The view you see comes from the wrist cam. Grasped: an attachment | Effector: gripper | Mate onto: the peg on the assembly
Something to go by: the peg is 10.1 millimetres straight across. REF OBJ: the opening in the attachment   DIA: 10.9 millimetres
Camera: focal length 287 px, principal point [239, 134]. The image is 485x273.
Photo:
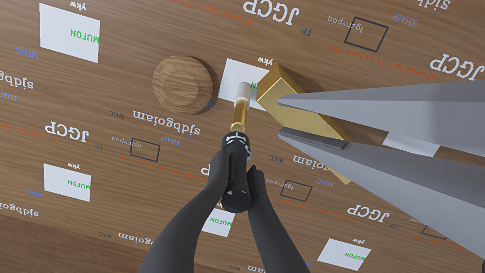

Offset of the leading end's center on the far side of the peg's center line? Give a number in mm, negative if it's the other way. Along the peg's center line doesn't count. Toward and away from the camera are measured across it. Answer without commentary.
-1
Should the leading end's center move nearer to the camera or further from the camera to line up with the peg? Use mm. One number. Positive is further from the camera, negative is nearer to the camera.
1
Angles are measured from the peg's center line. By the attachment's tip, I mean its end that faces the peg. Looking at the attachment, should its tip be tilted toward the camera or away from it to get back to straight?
away
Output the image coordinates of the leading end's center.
[235, 143]
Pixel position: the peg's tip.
[237, 129]
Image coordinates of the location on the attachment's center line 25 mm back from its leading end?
[235, 166]
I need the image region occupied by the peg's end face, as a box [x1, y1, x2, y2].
[231, 124, 243, 134]
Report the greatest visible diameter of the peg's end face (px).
11
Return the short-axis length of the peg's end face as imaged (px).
10
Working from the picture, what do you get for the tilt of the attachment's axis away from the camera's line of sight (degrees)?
30
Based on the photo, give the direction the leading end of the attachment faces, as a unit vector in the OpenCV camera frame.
[-0.02, -0.47, 0.88]
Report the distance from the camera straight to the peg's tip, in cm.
19.8 cm
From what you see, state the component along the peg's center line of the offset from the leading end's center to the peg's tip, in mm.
24
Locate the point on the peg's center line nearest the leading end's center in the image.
[234, 145]
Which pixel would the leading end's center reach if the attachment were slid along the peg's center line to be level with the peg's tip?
[238, 127]
